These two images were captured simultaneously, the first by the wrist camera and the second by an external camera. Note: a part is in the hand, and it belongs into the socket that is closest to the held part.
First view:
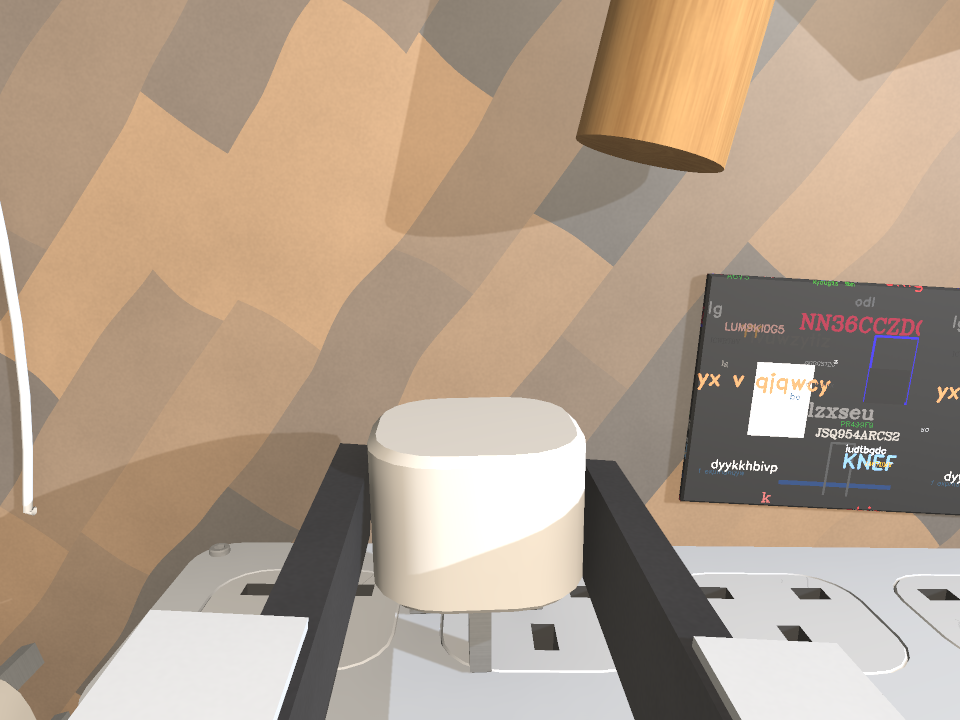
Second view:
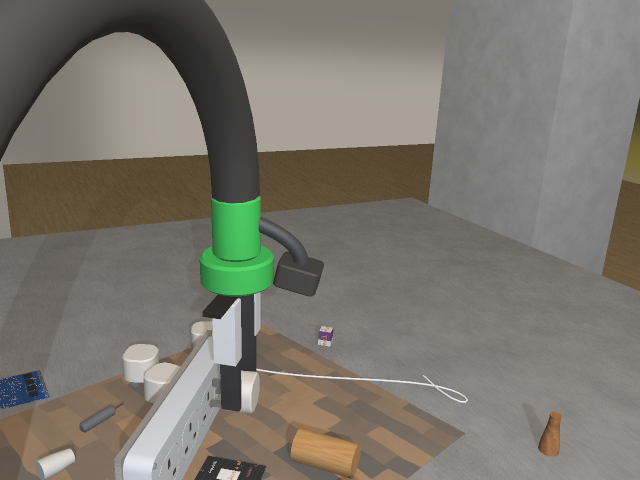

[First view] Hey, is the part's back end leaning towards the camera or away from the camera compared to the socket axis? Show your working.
If it were straight, the part would be seen about 56° from end-on
It's seen about 55° from end-on
Its back end leans 56 - 55 = 1° towards the camera, so its tip points away from the camera
Answer: Towards
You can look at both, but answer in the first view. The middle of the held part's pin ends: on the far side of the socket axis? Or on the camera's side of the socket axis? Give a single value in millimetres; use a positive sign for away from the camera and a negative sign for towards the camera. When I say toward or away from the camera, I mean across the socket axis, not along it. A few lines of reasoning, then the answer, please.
The first view: tip at (478, 635), socket at (540, 615)
The second view: tip at (212, 388), socket at (208, 402)
Let g be the gap along the axis, d the offset away from the first view's camera, and s the offset to the right in the first view
s ≈ -12.8 mm
In the first view it looks -4.6 mm out along the axis: 0.85 g + 0.53 d + 0.03 s = -4.6
In the second view it looks -14.3 mm across the axis (down is positive): 0.86 d + 0.52 s = -14.3
Solving: g = 0.6 mm, d = -8.9 mm
Answer: -8.9
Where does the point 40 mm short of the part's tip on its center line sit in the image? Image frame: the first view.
(475, 447)
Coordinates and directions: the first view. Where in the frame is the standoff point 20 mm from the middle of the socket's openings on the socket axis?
(544, 528)
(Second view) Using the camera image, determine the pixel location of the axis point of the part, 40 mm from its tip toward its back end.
(250, 392)
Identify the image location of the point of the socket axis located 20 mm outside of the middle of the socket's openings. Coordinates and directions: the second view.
(227, 405)
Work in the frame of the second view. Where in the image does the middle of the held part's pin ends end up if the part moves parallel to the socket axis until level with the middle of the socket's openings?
(212, 388)
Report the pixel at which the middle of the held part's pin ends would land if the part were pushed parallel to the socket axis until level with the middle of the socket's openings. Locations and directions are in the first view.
(478, 637)
